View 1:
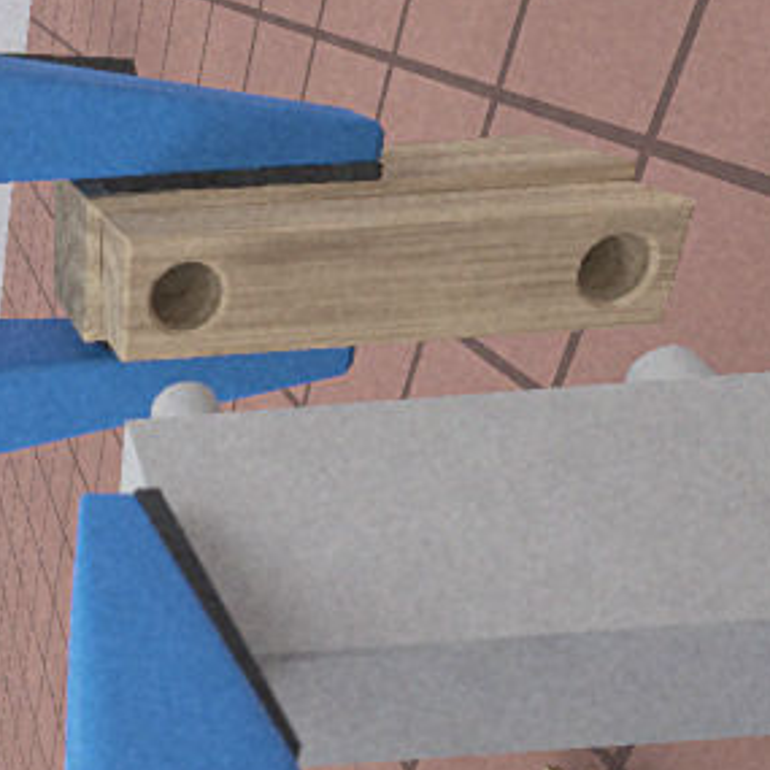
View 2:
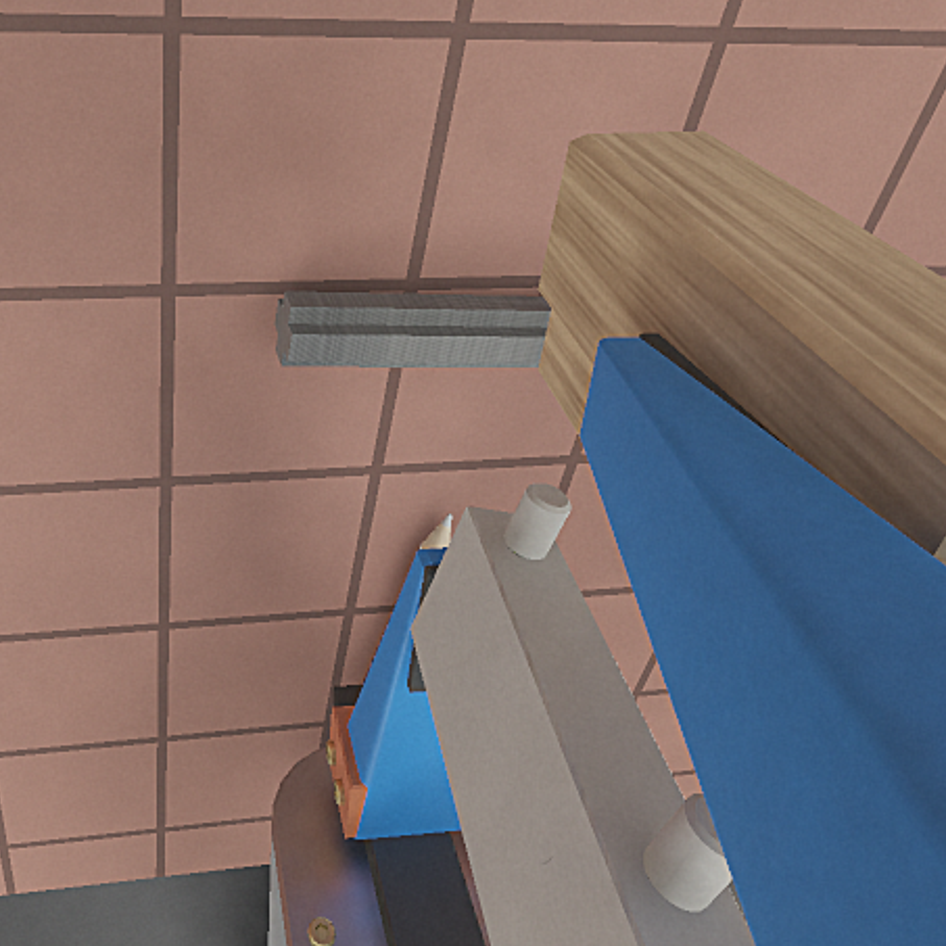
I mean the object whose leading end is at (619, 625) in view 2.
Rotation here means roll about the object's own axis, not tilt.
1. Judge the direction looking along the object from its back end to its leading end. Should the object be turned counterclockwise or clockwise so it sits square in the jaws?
Clockwise
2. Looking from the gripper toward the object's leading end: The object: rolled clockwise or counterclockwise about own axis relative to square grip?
Counterclockwise
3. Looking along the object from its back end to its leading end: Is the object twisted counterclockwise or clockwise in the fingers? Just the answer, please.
Counterclockwise
